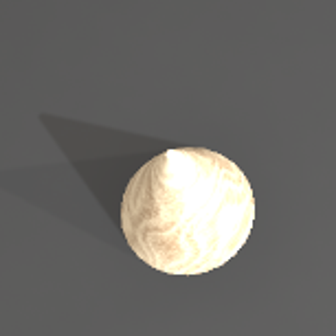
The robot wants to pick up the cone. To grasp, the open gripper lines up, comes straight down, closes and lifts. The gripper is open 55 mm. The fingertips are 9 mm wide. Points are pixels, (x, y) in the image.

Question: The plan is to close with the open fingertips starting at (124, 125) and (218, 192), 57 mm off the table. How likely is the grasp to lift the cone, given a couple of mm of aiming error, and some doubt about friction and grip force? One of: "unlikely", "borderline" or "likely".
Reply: likely
